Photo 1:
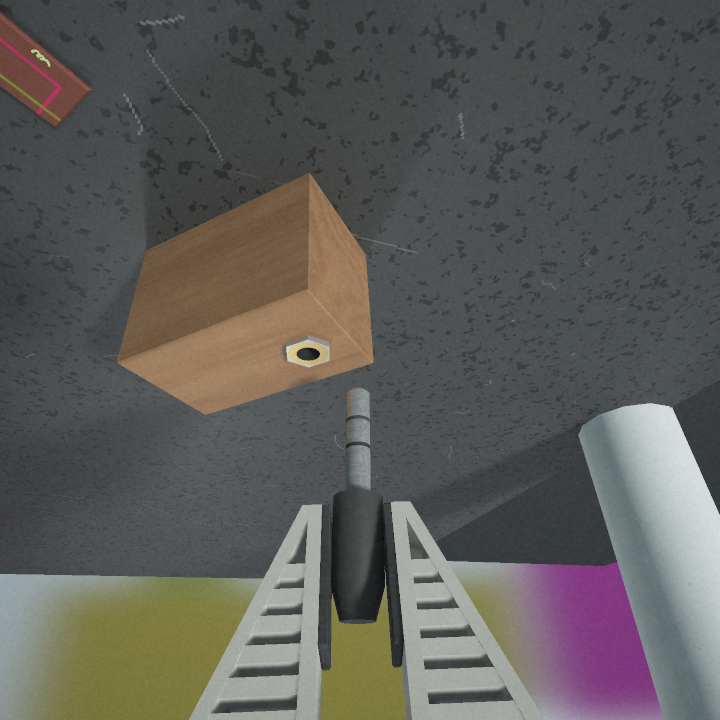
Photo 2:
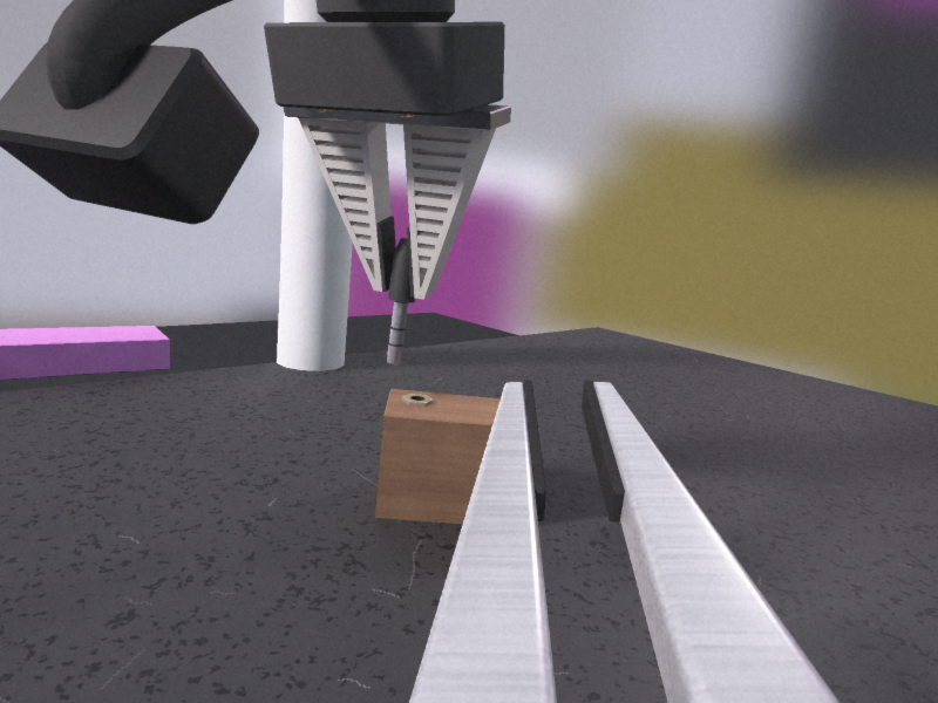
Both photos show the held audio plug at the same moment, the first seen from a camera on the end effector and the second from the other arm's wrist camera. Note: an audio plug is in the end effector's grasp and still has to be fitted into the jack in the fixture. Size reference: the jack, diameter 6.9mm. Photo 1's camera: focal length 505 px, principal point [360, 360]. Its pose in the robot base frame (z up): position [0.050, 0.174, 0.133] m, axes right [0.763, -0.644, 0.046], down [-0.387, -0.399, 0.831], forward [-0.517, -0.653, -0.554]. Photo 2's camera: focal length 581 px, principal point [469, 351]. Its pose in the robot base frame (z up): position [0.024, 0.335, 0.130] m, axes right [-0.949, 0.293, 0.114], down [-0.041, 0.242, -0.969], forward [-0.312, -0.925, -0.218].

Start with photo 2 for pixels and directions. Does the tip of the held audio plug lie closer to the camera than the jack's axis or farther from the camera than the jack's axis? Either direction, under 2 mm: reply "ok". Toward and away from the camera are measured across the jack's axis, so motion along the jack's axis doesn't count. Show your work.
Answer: Photo 2: tip at [393, 364], jack at [417, 398]
Photo 1: tip at [358, 391], jack at [308, 354]
Let g be the gap along the axis, d the offset away from photo 2's camera, and s the offset to the right in photo 2
s ≈ -12.6 mm
In photo 2 it looks 14.6 mm out along the axis: 0.95 g + 0.3 d + 0.01 s = 14.6
In photo 1 it looks 13.8 mm across the axis (right is positive): 0.54 d - 0.84 s = 13.8
Solving: g = 13.6 mm, d = 6.0 mm
Final answer: farther
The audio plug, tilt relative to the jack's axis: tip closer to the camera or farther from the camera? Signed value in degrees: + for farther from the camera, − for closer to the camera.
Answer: 1
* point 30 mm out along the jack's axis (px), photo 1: [307, 449]
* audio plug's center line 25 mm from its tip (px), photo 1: [357, 478]
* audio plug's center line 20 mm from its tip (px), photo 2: [398, 321]
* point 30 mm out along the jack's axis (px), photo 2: [424, 334]
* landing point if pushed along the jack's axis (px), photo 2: [390, 392]
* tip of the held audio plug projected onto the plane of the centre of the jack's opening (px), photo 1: [356, 351]
